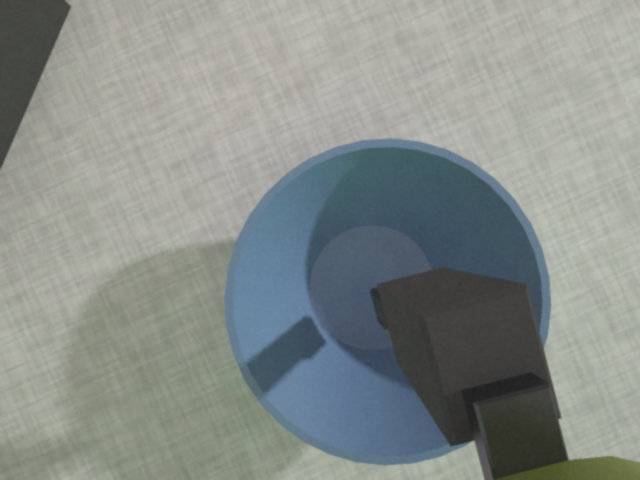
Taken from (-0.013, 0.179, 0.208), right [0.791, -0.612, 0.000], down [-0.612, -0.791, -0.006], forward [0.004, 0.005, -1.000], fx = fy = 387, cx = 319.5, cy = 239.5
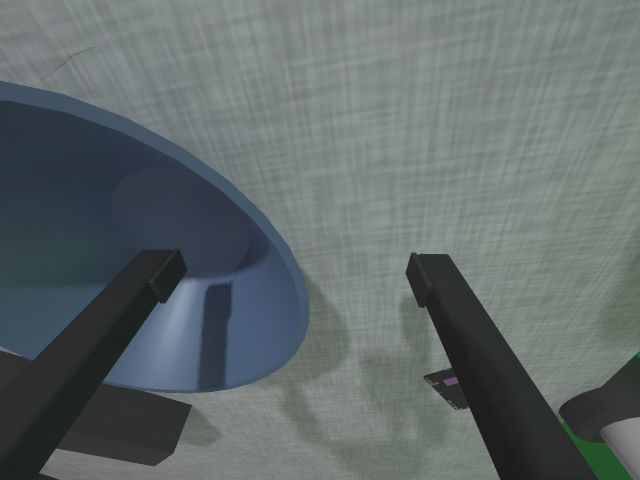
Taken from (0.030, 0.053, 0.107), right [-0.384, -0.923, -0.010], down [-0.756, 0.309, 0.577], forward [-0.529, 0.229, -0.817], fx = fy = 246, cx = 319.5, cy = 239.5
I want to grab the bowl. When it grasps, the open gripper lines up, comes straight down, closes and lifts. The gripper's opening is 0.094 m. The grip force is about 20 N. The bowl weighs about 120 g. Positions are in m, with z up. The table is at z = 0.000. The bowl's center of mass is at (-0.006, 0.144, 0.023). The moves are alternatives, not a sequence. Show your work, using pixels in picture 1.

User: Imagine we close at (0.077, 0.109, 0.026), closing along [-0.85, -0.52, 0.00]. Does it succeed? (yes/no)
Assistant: Open fingertips: (527, 336) and (596, 150)
Their height above the table: 0.026 m
Way in: clear.
Between the pads: nothing. They close 0.002 m to the side of it.
Answer: no

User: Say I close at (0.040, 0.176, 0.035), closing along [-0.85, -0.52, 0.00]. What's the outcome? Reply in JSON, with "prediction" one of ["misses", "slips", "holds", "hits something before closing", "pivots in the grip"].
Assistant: Open fingertips: (380, 273) and (454, 78)
Their height above the table: 0.035 m
Way in: clear.
The fingers overlap it by 0.017 m from their tips.
Width at the pads: 0.014 m
Once gripped, the pads press on it about 15° from head-on.
Weight: about 120 g
Center of mass: (377, 292), 0.060 m horizontally from the middle of where it's gripped
That's more twist than the pads can resist.
Answer: {"prediction": "pivots in the grip"}
